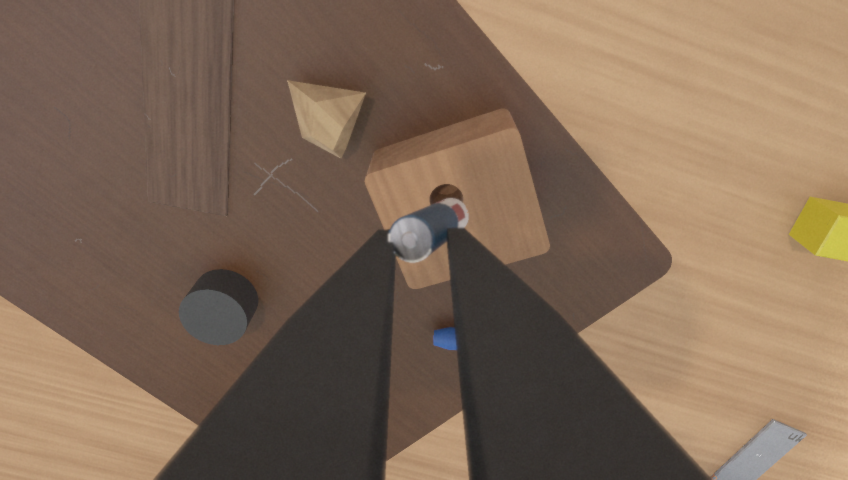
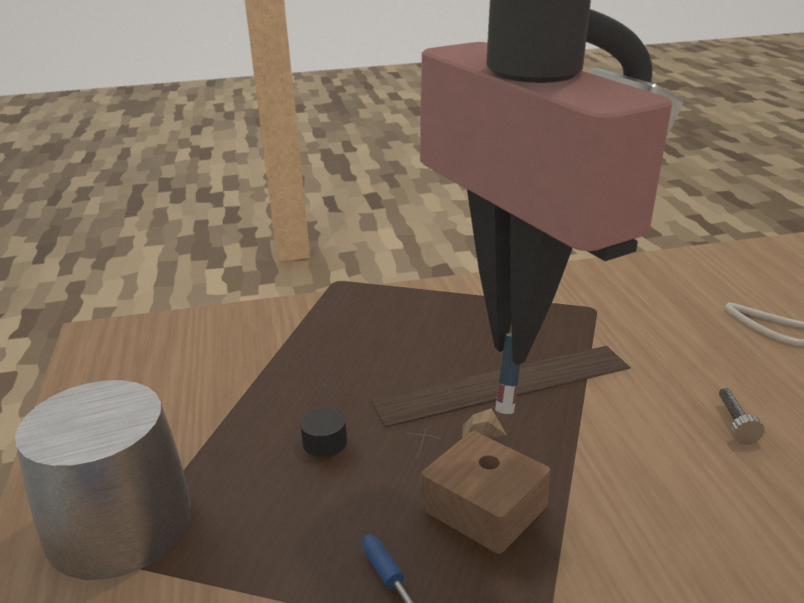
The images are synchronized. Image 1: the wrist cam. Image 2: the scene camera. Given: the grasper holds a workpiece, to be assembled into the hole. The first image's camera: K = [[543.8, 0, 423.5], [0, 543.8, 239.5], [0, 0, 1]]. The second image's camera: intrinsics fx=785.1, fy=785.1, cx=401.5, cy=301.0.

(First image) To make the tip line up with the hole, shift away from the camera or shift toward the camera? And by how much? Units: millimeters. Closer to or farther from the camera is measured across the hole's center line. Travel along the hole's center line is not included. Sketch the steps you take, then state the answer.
The first image: tip at (451, 215), hole at (446, 199)
The second image: tip at (504, 411), hole at (489, 462)
Let g be the gap along the axis, d the offset away from the first image's camera, and s the offset to the right in the first image
s ≈ 1.4 mm
In the first image it looks 4.7 mm out along the axis: 0.4 g + 0.92 d - 0.01 s = 4.7
In the second image it looks 28.1 mm out along the axis: 0.76 g - 0.41 d - 0.5 s = 28.1
Solving: g = 32.9 mm, d = -9.2 mm
Final answer: 9.2 mm away
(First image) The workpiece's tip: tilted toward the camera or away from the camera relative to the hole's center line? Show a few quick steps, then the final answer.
Tip at (451, 215)
30 mm back along its center line: (426, 230)
If it were straight, that would be at (454, 267)
The difference has a component of 33.8 px toward the camera
At about 3.6 px/mm, that's 33.8 / 3.6 = 9.4 mm
Its rear end leans asin(9.4 / 30) = 18° that way, so its tip points away from the camera
Final answer: Away
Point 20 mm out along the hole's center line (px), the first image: (447, 224)
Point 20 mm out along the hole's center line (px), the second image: (489, 434)
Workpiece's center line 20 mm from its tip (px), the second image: (509, 376)
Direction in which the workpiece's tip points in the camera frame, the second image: [-0.11, 0.98, 0.14]
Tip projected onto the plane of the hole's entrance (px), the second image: (502, 457)
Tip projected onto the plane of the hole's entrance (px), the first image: (449, 175)
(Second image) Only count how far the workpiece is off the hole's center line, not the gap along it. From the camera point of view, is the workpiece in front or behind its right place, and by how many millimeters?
Behind, 4.8 mm
